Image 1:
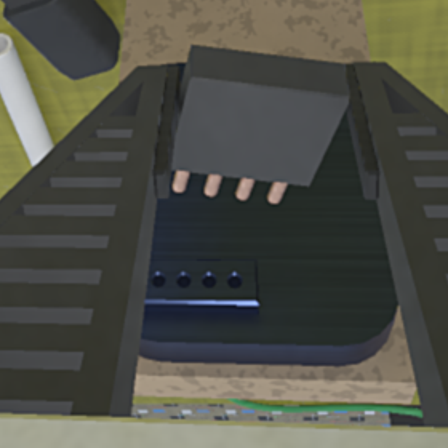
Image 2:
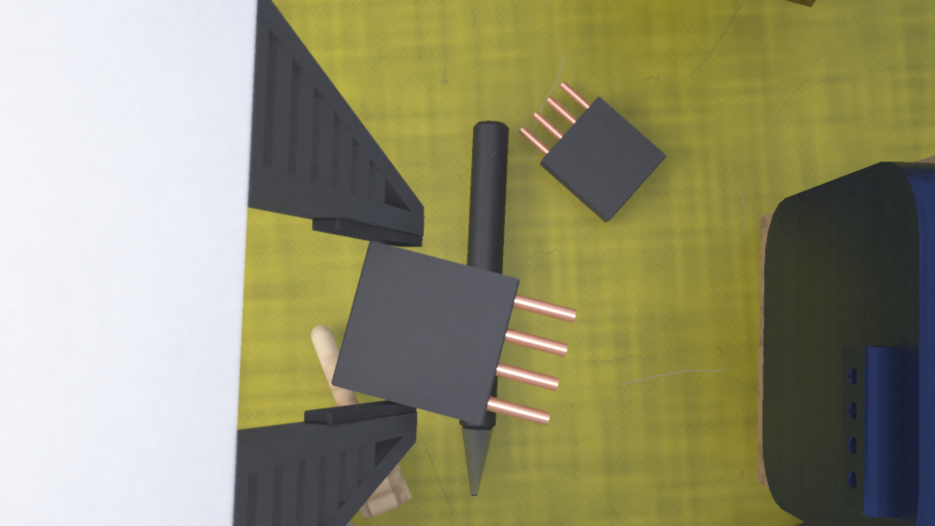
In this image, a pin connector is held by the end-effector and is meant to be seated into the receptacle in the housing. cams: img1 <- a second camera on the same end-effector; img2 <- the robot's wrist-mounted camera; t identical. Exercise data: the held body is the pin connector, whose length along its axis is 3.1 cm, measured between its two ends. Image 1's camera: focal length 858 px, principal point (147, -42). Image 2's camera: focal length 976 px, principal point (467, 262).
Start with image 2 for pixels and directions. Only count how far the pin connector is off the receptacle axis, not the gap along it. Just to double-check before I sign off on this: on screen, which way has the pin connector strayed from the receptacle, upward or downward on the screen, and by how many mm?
Upward, 7.4 mm
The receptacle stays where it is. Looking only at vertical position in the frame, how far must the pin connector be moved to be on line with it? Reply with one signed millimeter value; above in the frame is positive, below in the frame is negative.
-7.4 mm
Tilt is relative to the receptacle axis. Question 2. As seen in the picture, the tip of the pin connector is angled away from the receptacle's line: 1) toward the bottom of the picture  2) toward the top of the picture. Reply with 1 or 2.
1
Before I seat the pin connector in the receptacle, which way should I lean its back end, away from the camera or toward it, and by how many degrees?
Toward the camera, by 2.0 degrees.
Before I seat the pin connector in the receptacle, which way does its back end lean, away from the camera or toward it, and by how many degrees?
Away from the camera, by 2.0 degrees.
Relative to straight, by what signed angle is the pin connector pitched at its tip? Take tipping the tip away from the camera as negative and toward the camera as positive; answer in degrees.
+2.0°
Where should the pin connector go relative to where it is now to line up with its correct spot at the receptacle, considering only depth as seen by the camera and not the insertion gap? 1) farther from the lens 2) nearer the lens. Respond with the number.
1
